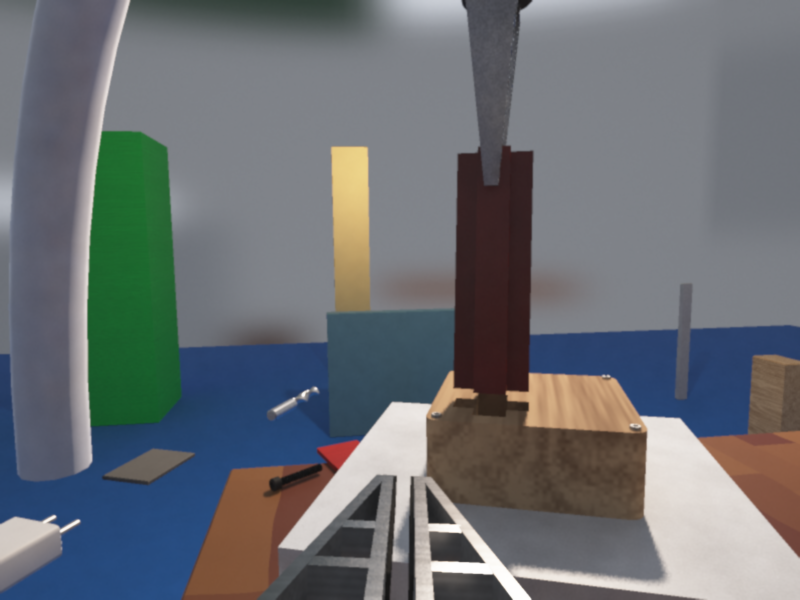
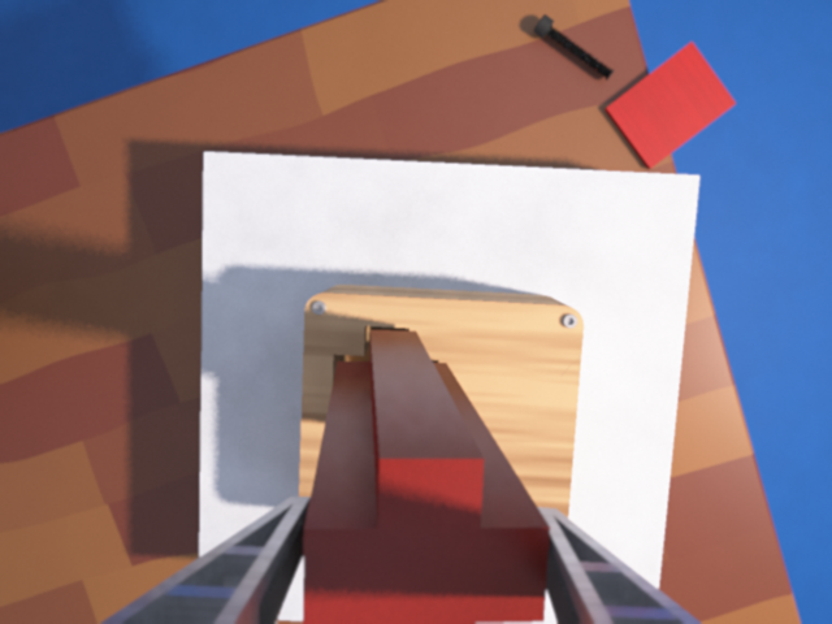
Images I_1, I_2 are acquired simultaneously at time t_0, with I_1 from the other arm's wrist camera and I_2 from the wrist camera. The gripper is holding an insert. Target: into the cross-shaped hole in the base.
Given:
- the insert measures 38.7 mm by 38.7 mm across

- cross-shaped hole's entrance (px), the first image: [491, 404]
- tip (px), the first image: [491, 387]
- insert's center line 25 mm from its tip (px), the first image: [492, 340]
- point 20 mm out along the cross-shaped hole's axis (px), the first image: [491, 367]
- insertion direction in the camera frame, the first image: [0.01, 0.99, 0.11]
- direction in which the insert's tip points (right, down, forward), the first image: [-0.02, 1.00, 0.00]
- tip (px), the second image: [391, 384]
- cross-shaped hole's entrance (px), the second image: [385, 379]
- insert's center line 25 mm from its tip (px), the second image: [395, 403]
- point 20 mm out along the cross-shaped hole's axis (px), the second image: [380, 392]
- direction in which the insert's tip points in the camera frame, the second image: [-0.09, -0.12, 0.99]
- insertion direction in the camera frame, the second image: [0.02, -0.11, 0.99]
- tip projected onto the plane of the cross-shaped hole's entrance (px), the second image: [393, 379]
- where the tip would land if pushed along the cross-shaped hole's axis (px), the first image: [491, 402]
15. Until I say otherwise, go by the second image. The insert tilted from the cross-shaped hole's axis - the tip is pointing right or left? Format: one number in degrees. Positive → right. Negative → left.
-6
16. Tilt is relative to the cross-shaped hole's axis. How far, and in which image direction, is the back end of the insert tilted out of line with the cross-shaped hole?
6° to the right
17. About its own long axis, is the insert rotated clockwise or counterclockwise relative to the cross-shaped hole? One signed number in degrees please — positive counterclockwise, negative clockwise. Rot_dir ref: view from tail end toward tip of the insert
1
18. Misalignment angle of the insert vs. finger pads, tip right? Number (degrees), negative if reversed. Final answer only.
-6
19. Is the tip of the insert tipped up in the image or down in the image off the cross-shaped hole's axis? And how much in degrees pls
1° up
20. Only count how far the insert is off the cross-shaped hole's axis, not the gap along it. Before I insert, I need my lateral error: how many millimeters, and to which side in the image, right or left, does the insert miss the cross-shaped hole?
3 mm, right
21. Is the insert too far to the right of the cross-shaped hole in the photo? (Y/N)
Y
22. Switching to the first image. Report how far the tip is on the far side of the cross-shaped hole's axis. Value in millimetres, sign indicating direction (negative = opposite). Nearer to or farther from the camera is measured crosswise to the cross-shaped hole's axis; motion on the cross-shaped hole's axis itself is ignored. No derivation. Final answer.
3
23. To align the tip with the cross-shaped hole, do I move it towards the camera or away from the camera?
towards
